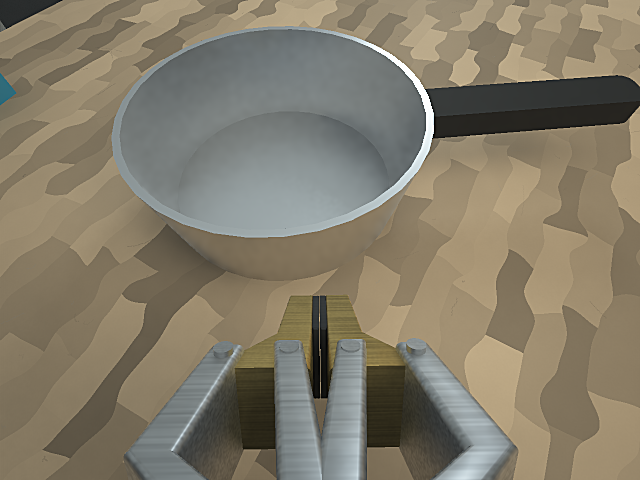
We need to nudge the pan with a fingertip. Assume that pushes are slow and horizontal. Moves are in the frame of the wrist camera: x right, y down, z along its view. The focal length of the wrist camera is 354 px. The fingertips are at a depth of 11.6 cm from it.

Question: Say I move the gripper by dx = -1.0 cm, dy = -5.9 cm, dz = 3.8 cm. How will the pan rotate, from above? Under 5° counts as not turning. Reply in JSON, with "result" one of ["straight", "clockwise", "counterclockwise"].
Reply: {"result": "straight"}
